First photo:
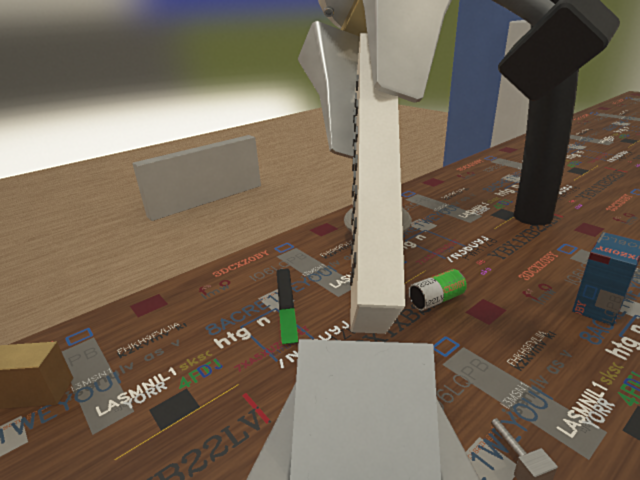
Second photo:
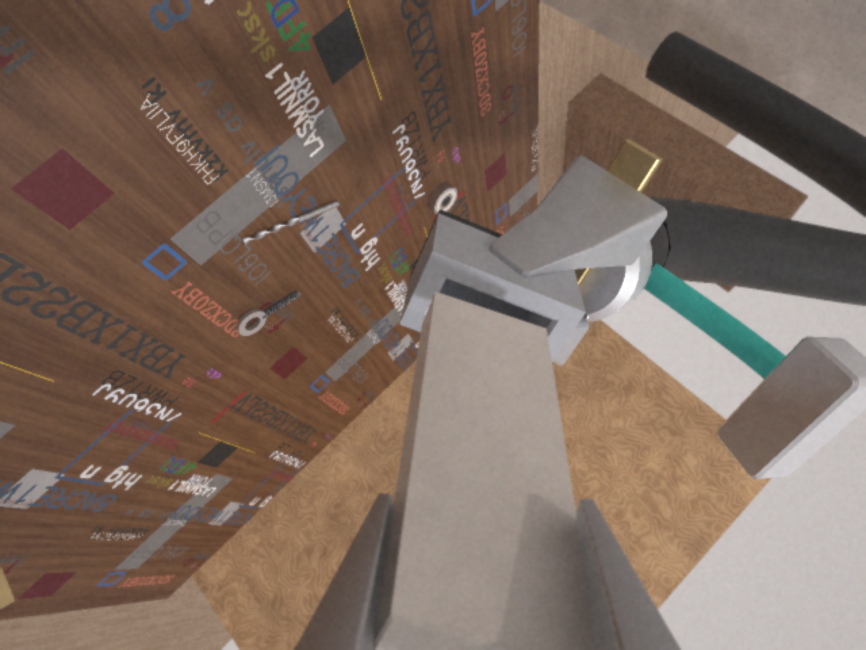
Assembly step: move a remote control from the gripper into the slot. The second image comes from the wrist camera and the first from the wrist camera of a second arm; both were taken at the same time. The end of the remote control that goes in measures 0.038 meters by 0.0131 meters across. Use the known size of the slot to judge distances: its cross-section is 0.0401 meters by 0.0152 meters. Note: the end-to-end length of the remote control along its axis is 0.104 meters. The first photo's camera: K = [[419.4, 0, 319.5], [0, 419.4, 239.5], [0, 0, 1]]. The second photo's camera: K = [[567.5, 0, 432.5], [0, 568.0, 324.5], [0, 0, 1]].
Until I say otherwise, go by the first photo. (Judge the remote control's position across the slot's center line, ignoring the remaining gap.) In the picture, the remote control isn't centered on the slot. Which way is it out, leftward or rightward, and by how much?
Rightward, 3.6 mm
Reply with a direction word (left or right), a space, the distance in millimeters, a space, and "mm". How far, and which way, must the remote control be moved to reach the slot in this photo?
left 3.6 mm
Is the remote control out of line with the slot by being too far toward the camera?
No
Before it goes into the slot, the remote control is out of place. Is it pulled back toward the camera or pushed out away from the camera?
Pushed out
